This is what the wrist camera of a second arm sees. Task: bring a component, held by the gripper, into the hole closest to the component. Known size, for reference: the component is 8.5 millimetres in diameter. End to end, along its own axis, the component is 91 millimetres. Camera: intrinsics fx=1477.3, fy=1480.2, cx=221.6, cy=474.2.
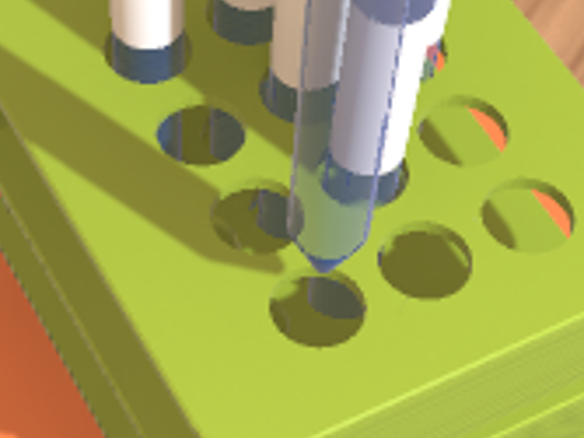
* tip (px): (323, 265)
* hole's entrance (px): (317, 306)
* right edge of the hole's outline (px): (366, 313)
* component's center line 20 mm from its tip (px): (338, 148)
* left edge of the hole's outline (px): (269, 299)
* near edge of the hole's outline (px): (311, 347)
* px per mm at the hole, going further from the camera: 7.6
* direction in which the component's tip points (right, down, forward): [-0.01, 0.42, 0.91]
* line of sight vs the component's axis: 33 degrees
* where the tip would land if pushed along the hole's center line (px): (318, 297)
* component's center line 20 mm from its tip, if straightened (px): (342, 140)

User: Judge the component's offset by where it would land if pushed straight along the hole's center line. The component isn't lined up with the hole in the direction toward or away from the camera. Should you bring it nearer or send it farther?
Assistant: Nearer
